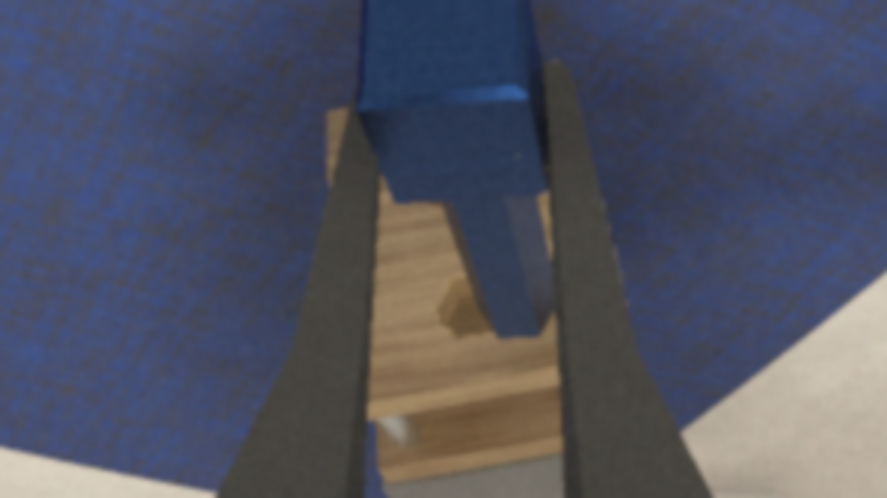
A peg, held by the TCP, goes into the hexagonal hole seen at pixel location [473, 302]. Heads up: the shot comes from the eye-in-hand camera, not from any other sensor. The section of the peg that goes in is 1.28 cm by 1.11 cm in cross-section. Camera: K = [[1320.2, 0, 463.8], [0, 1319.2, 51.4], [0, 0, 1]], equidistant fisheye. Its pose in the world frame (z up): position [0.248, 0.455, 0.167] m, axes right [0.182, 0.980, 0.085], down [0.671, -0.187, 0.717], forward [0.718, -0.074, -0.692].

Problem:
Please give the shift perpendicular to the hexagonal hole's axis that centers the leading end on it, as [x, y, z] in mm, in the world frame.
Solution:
[0.5, -8.9, -9.6]
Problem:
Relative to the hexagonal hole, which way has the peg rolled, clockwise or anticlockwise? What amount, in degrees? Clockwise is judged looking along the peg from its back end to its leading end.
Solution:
Clockwise, 7°
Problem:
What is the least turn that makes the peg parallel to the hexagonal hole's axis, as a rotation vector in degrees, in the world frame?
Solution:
[0, -9, 4]
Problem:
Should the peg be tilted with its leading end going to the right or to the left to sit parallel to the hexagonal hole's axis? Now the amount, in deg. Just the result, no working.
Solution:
Right, 2°
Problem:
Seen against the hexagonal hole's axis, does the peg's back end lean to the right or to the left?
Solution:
Right
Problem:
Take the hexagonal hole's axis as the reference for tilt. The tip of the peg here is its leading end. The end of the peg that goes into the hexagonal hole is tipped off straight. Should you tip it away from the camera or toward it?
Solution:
toward
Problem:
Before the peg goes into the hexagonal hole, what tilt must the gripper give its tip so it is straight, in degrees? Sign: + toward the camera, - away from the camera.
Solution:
+10°
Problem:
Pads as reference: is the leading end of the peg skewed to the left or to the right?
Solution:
Right
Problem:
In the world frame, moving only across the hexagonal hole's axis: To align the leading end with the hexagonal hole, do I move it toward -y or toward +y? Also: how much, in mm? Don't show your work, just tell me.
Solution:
-y, 9 mm
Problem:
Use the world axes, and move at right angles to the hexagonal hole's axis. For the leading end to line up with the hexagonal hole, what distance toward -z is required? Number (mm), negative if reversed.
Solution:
+10
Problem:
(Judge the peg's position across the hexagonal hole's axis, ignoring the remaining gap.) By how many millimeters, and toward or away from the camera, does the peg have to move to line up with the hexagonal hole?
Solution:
11 mm away from the camera.
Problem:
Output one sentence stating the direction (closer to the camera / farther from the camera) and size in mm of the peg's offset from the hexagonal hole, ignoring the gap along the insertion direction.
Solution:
The peg is 11 mm closer to the camera.
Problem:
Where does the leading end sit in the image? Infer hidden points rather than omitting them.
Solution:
(518,305)
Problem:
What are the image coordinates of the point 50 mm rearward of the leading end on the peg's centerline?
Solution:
(473,144)
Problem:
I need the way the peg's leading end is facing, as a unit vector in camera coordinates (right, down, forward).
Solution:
[0.15, 0.56, 0.82]
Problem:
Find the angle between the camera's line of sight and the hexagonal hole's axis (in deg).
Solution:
34°
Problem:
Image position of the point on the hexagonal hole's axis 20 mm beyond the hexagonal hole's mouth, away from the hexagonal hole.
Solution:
(444,236)
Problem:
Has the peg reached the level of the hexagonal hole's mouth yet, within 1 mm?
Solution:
No
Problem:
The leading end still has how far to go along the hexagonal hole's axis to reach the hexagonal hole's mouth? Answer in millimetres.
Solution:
12 mm
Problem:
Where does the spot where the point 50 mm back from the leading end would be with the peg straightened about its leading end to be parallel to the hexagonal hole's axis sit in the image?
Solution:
(437,100)
